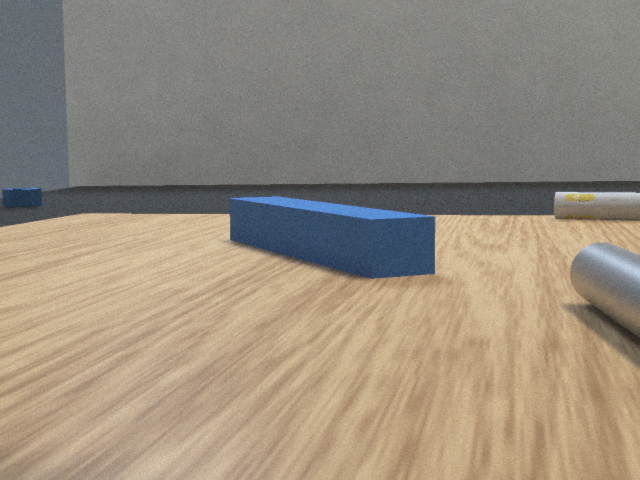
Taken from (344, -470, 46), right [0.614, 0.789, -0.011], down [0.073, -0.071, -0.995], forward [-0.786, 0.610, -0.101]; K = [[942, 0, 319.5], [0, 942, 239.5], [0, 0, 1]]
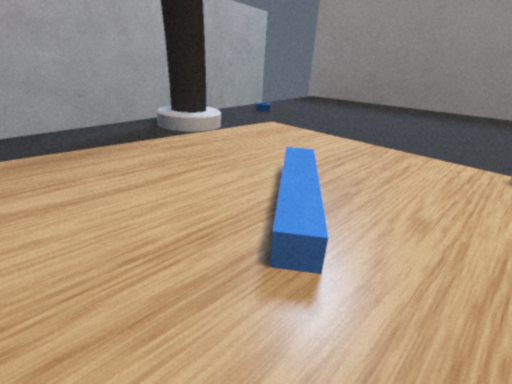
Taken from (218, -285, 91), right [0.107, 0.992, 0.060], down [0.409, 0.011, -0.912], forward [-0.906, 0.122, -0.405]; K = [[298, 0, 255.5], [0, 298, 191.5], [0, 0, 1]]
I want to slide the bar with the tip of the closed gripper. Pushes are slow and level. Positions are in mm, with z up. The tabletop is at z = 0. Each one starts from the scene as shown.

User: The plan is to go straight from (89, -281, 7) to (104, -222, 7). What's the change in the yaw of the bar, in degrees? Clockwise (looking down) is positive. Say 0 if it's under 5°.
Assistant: -25

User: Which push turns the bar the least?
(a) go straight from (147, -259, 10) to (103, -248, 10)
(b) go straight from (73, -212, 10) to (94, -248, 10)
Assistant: (a)

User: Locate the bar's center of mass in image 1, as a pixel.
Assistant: (316, 230)

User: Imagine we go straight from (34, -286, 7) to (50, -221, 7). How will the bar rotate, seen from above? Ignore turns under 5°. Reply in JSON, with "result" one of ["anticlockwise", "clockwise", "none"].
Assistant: {"result": "anticlockwise"}

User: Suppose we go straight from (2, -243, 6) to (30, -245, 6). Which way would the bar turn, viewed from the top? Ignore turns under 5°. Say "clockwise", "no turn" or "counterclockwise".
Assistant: no turn

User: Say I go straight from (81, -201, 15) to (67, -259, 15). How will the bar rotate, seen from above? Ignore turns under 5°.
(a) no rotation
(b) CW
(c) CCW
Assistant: b

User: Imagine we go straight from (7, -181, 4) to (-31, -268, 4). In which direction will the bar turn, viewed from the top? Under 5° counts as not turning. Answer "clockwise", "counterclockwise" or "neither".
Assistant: counterclockwise

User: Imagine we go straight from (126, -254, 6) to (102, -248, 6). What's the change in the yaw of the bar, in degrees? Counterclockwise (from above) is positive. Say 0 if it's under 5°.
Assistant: 0
